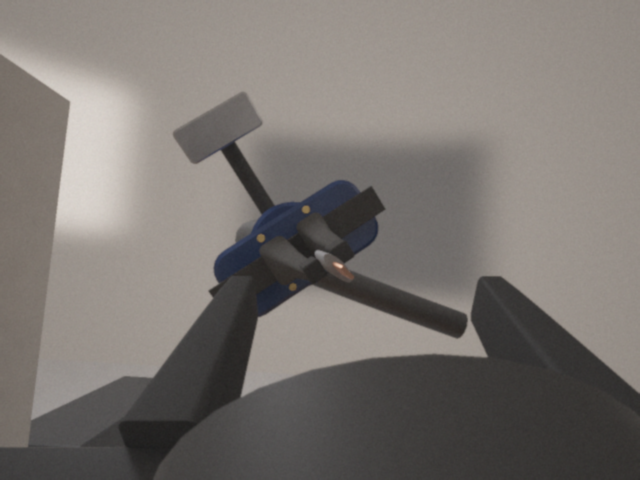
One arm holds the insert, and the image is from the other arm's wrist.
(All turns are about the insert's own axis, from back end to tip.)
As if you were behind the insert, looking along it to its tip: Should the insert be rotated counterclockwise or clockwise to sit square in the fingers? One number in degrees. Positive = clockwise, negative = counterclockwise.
-13

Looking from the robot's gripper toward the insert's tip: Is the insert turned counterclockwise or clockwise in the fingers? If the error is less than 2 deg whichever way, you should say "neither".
Clockwise

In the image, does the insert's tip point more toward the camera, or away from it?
Toward
